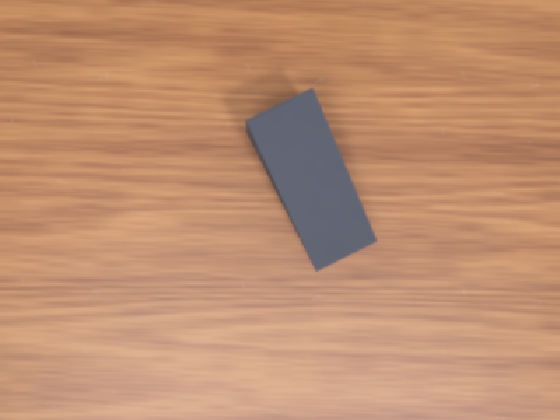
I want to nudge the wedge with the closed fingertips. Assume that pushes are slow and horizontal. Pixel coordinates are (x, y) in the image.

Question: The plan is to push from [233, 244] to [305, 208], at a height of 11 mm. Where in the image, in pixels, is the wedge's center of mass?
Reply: [302, 163]

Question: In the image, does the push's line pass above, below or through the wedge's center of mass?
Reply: Below it

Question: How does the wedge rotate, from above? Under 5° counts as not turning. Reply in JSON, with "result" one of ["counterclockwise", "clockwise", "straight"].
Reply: {"result": "counterclockwise"}
